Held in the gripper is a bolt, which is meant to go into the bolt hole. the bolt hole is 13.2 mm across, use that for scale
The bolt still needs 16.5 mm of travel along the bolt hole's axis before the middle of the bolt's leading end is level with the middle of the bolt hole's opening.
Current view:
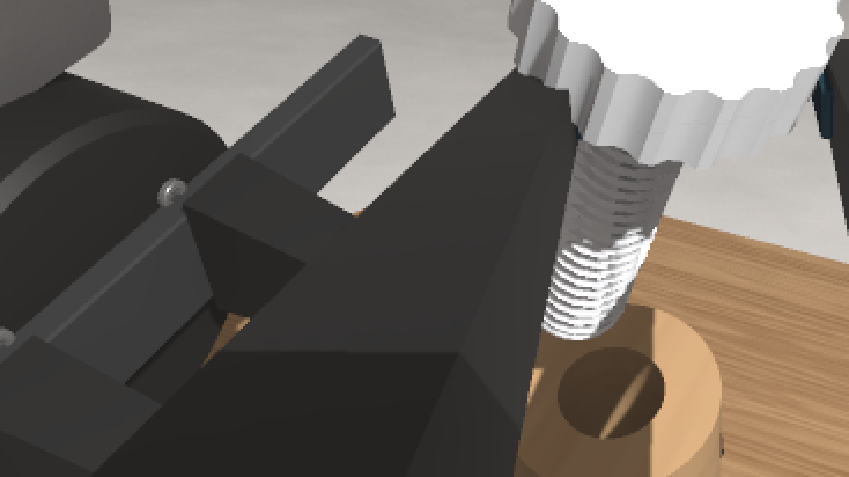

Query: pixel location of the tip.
(574, 295)
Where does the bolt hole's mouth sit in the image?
(611, 391)
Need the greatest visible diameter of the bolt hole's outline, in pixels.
108 px
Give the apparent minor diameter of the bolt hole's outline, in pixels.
90 px
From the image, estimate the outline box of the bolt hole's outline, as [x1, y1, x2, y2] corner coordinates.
[558, 346, 665, 438]
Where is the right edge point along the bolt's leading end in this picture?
(622, 295)
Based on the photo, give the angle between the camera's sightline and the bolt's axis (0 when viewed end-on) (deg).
32 deg
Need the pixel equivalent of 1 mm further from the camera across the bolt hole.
6.9
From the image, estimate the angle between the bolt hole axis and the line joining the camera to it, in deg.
37 deg
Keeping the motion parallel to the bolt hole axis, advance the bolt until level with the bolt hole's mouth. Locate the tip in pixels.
(582, 387)
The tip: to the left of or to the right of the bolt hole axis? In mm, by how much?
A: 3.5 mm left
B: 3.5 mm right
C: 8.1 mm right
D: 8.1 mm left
A
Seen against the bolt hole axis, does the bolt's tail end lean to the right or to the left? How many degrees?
right, 13 deg
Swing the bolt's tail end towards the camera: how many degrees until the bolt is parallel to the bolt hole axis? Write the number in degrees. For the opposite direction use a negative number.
-11
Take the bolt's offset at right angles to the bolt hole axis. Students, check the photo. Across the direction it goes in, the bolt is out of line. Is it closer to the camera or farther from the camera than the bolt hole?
Farther
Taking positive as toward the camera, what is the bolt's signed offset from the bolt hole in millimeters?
-1.1 mm
